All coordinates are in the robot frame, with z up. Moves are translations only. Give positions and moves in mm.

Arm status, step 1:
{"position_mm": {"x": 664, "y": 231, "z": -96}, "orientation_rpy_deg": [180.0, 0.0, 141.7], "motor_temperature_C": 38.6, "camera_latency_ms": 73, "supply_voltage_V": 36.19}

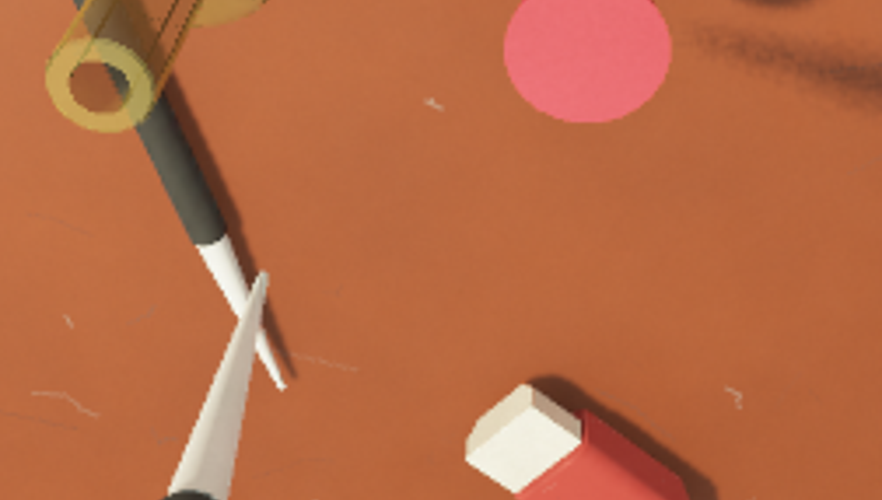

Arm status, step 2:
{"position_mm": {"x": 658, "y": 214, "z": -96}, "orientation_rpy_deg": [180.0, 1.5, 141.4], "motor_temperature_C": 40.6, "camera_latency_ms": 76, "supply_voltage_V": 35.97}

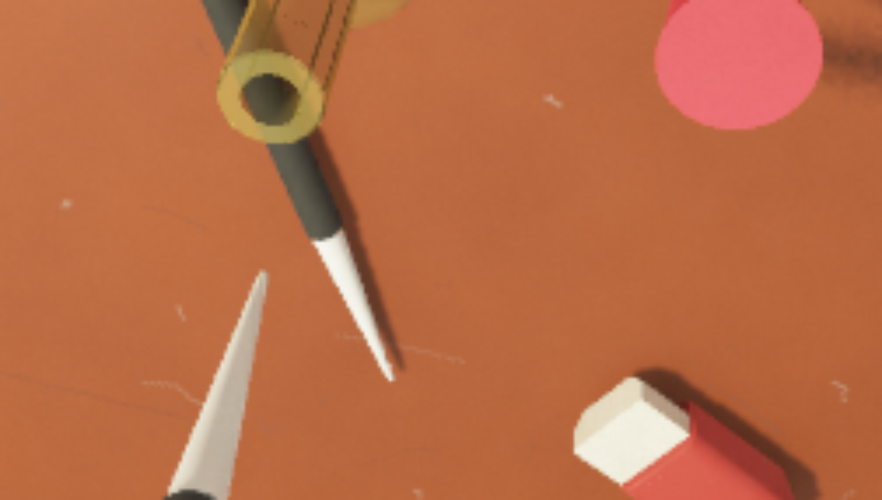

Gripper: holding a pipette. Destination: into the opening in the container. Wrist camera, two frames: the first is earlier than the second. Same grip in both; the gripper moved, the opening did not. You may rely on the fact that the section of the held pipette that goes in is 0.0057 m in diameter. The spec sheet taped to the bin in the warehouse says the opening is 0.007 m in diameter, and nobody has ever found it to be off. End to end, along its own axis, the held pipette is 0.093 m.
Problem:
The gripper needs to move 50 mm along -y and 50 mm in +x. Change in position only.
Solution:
{"x": 50, "y": -50, "z": 0}
